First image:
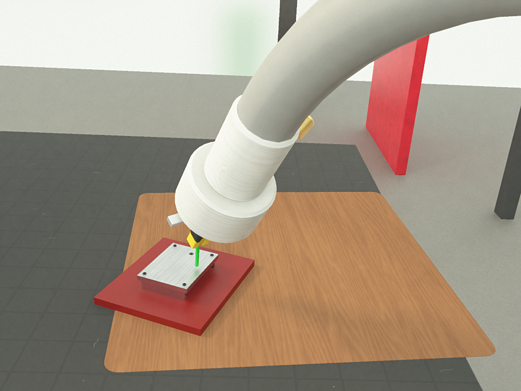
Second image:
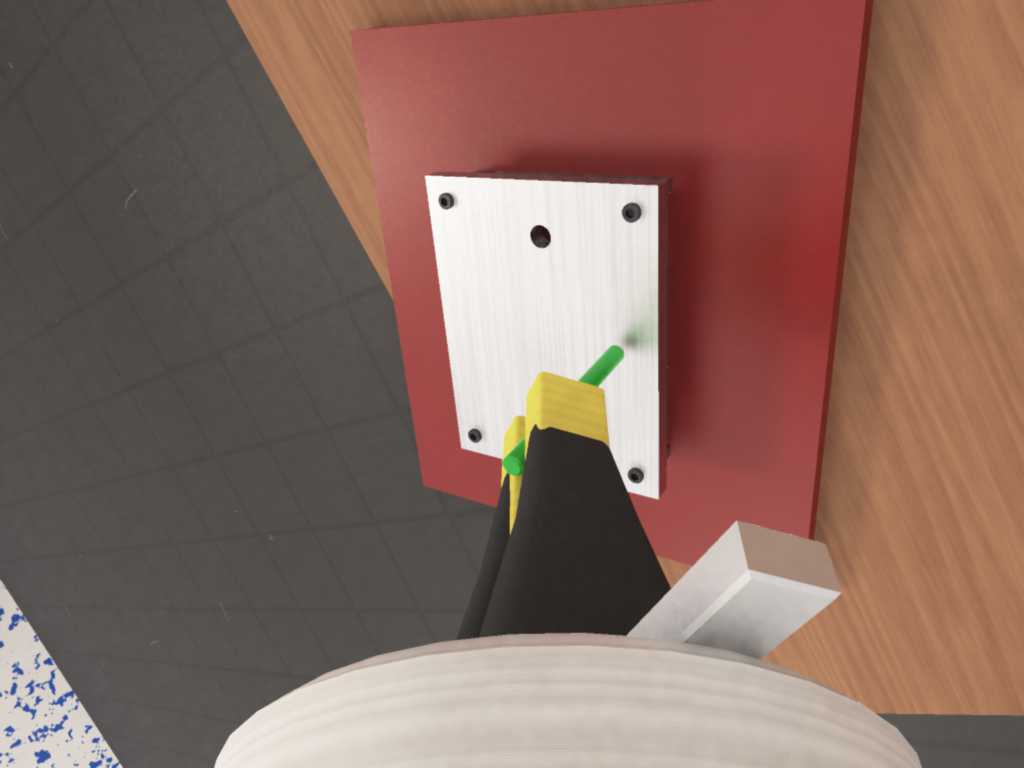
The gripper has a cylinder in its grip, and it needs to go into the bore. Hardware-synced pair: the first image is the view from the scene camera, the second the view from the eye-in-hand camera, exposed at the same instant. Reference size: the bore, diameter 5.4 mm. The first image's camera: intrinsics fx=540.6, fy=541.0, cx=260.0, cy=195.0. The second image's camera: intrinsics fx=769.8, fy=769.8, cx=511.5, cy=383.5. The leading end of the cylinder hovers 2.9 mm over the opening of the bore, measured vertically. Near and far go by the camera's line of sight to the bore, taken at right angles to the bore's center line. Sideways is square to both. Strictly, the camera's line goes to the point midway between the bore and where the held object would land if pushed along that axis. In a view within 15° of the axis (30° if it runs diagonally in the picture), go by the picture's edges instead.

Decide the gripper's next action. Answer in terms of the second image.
Tilt the cylinder's back end 3 degrees toward the top of the picture, pivoting on its tip. Shift the cylinder 30 mm toward the top of the picture and 1 mm to the far side. Then guide it straight in.
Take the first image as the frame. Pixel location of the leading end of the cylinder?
[196, 266]
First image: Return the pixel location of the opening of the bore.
[191, 253]
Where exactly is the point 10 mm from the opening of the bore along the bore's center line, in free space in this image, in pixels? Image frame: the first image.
[191, 245]
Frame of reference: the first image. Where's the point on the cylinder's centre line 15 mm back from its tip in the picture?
[197, 254]
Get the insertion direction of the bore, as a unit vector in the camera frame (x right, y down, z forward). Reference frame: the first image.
[-0.05, 0.91, 0.42]
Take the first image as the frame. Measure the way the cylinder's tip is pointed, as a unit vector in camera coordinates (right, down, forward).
[-0.09, 0.89, 0.45]
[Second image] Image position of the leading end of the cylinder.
[616, 352]
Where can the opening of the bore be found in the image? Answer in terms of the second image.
[540, 236]
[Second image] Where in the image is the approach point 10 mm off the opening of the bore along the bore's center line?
[516, 249]
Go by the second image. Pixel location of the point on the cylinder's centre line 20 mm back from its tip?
[579, 393]
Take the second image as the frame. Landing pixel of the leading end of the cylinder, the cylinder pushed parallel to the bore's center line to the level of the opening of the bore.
[622, 347]
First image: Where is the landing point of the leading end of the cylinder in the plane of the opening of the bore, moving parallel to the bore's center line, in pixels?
[196, 268]
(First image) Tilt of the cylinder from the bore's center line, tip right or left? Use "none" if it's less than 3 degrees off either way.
none
